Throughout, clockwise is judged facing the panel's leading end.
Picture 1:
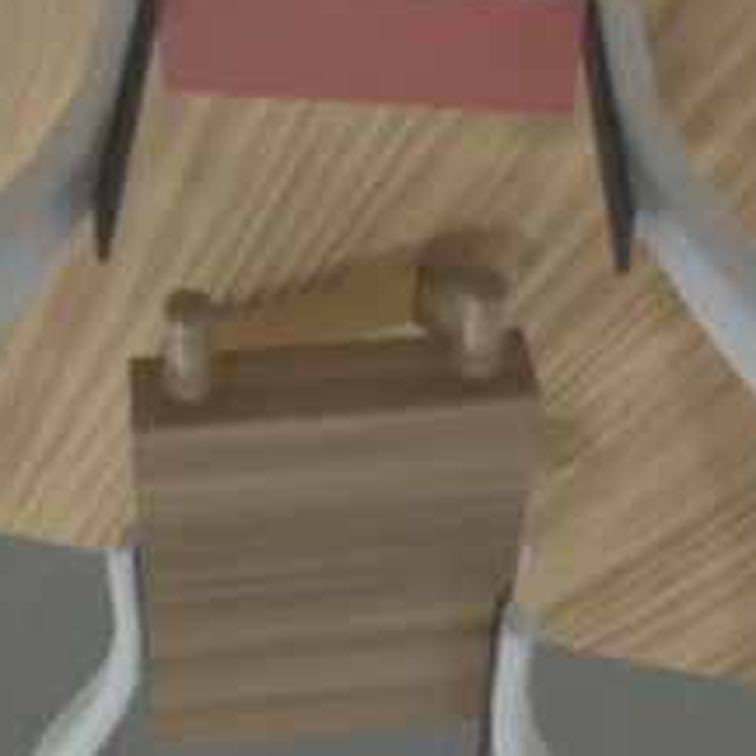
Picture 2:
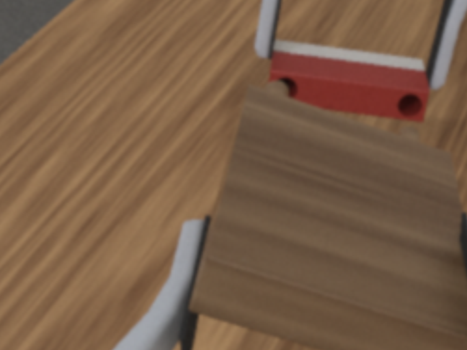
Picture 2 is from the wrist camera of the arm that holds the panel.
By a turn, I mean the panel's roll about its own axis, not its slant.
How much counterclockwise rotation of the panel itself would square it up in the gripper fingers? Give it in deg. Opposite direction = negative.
-21
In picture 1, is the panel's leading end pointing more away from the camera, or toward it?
Toward
